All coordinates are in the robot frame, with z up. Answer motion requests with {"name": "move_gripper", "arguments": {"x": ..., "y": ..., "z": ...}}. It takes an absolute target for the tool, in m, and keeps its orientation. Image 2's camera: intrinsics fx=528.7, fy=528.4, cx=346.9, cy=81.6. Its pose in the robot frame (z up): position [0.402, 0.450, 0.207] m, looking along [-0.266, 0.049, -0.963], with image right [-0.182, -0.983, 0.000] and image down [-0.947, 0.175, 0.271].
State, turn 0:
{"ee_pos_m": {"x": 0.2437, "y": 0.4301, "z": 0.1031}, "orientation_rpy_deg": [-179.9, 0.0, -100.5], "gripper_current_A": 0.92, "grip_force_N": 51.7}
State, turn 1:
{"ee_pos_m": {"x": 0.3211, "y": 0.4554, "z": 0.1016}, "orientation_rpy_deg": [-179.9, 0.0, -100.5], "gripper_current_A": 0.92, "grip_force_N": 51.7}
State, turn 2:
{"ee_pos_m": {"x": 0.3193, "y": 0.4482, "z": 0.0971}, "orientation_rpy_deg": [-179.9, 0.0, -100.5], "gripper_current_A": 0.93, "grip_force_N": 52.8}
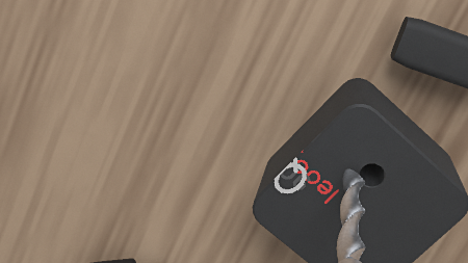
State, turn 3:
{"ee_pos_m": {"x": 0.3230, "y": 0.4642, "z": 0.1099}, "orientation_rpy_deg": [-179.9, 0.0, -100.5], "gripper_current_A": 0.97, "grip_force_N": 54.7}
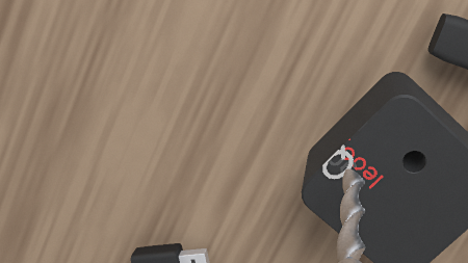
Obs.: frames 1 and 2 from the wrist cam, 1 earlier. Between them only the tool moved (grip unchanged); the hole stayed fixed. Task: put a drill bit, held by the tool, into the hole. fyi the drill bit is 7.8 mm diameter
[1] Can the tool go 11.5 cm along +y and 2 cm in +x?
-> {"name": "move_gripper", "arguments": {"x": 0.3430, "y": 0.5792, "z": 0.1099}}
